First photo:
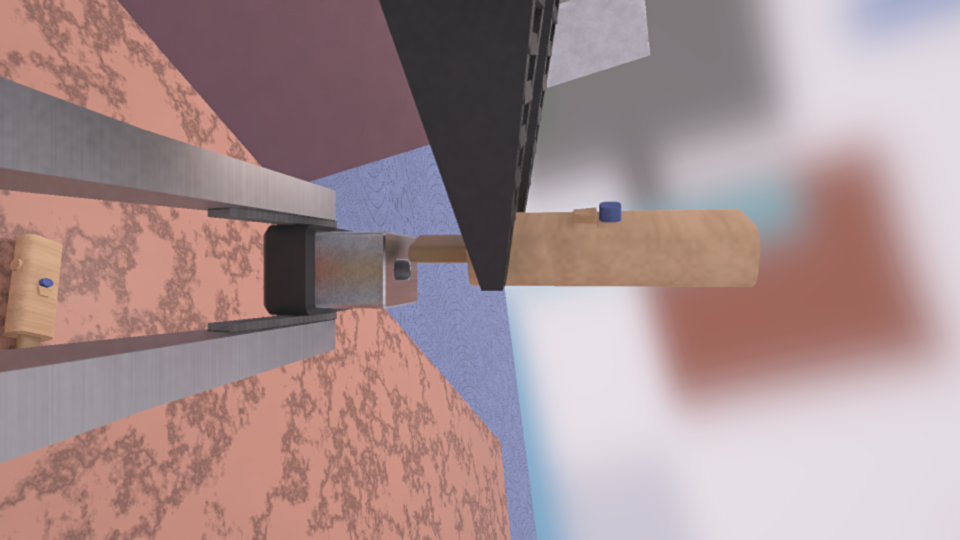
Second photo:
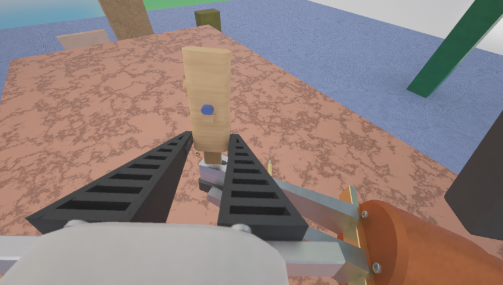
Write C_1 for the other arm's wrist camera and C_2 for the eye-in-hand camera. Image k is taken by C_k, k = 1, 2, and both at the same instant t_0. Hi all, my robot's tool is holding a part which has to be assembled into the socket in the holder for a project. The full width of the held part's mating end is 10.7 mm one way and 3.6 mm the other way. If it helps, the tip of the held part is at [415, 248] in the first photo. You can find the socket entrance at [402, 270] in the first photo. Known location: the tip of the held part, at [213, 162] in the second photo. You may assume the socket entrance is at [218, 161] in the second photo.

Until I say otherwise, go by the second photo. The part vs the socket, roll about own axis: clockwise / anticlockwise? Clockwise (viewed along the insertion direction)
Anticlockwise
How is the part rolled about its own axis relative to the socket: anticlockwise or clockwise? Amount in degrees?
Anticlockwise, 19°
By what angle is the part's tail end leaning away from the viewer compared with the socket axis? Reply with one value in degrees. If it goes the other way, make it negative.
0
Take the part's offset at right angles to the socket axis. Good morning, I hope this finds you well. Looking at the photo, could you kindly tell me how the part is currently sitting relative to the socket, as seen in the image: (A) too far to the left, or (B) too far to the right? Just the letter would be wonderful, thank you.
A
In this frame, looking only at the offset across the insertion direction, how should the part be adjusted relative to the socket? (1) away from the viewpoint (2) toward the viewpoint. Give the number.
1
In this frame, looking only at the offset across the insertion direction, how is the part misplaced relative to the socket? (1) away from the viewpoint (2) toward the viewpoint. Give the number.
2
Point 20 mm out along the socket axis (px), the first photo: [501, 270]
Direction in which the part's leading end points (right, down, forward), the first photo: [-0.98, 0.00, 0.18]
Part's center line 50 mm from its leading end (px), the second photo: [208, 80]
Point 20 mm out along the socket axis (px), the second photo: [218, 135]
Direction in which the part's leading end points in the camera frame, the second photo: [-0.08, 0.82, 0.57]
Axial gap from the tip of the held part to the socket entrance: 0.21 cm
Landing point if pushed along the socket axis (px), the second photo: [213, 164]
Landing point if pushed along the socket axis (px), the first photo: [405, 248]
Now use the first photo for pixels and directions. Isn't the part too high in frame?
Yes
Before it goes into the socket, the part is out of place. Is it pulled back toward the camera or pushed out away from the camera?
Pushed out
